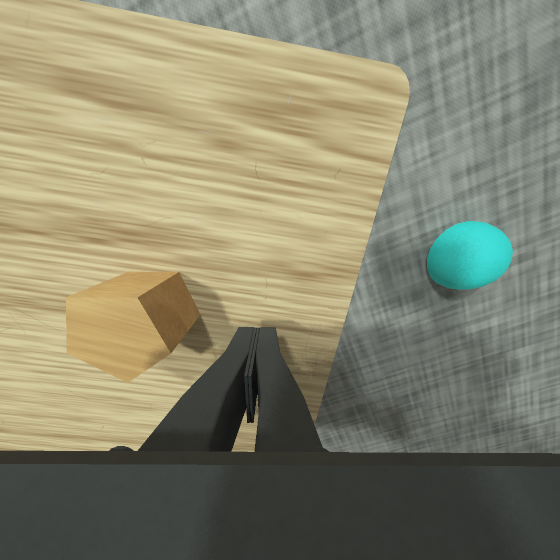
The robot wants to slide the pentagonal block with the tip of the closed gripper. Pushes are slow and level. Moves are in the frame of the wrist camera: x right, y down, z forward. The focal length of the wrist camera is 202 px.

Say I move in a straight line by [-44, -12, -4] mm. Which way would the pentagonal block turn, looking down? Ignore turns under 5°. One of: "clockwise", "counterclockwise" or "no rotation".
no rotation
